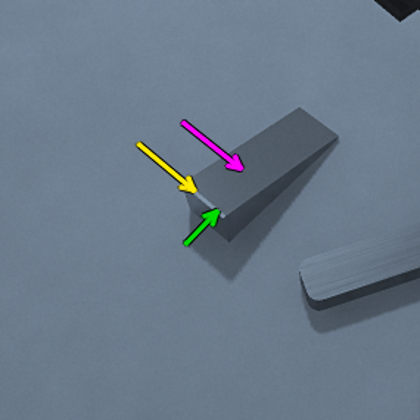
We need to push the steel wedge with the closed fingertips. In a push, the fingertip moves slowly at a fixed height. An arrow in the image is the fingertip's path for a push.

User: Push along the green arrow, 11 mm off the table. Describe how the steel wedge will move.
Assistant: It slides along with almost no turn.
